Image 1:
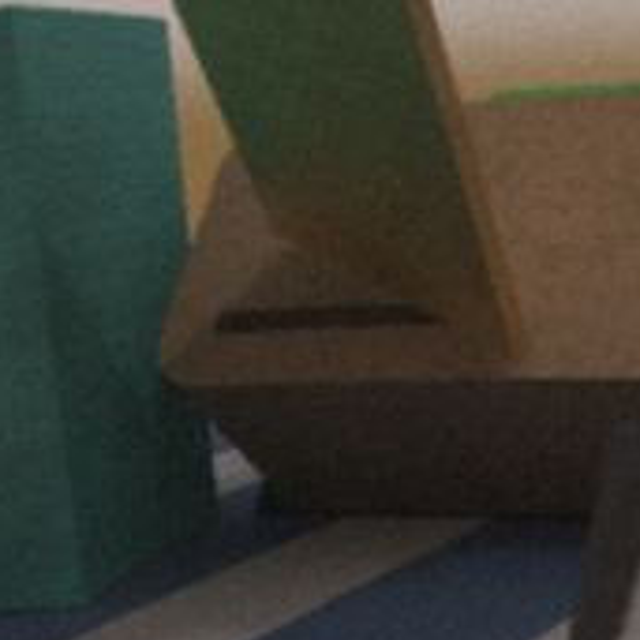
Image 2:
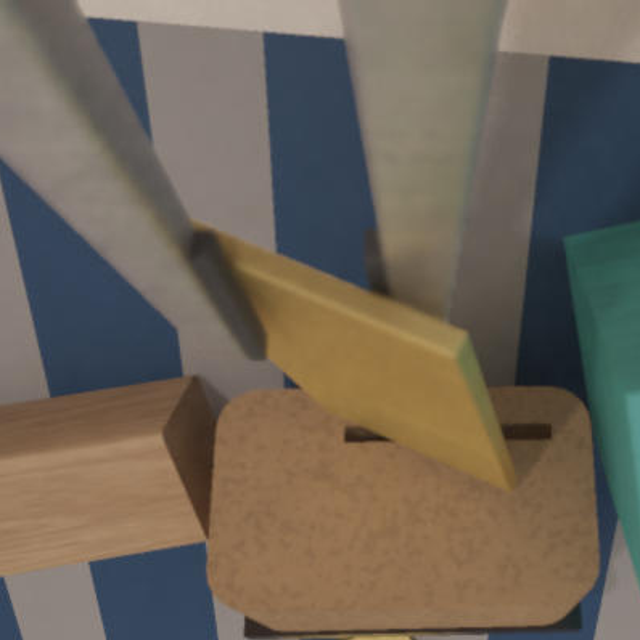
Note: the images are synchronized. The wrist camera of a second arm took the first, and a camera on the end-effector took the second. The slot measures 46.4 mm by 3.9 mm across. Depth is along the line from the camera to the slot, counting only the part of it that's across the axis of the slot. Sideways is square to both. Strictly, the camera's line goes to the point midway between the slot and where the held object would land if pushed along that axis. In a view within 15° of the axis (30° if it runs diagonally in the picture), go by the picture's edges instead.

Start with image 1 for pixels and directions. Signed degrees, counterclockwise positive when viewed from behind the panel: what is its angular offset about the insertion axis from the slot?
-27
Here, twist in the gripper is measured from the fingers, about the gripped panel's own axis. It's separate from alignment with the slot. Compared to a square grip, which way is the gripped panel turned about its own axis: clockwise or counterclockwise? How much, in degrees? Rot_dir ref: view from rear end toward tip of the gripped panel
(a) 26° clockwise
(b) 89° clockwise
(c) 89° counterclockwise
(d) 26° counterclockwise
a
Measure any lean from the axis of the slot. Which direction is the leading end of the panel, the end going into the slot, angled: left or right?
left
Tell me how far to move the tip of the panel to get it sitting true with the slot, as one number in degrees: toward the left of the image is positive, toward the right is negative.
-10°
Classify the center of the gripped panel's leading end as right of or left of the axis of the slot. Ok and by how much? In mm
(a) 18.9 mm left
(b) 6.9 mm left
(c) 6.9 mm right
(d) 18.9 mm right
c
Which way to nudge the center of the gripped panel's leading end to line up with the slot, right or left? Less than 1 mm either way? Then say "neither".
left
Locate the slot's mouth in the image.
(357, 315)
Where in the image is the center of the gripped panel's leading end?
(396, 285)
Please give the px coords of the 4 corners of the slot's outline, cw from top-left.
(219, 312), (513, 298), (508, 322), (212, 334)
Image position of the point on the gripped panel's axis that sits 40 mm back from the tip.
(319, 78)
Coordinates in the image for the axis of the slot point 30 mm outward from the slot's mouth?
(262, 188)
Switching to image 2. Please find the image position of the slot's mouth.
(448, 432)
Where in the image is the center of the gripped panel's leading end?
(420, 445)
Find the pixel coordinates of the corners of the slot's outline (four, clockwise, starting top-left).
(344, 426), (551, 423), (552, 439), (344, 442)
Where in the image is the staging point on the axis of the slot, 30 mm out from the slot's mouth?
(446, 380)
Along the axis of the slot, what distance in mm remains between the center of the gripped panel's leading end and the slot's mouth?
2.0 mm
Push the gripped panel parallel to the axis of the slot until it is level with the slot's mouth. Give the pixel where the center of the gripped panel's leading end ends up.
(421, 447)
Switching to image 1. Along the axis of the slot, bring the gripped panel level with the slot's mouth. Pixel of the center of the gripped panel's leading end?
(402, 293)
